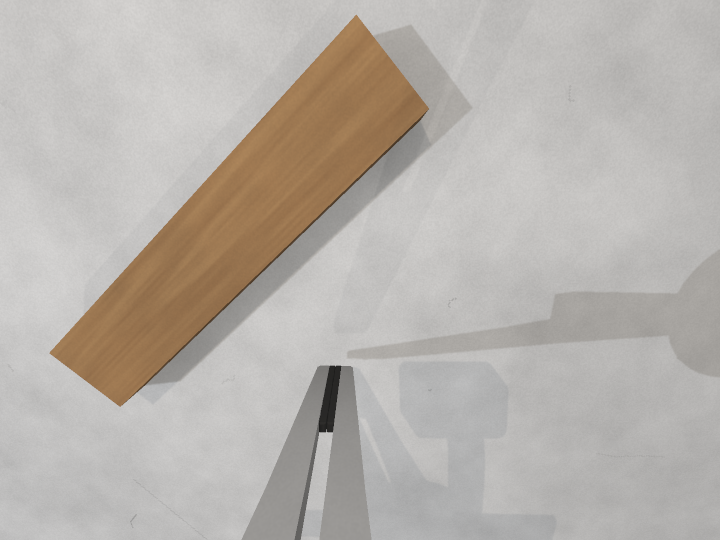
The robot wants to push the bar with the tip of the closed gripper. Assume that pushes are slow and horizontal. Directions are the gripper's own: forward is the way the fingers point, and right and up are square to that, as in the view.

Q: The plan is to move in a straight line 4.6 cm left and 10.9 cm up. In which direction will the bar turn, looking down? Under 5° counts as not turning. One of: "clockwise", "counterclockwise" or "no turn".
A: counterclockwise
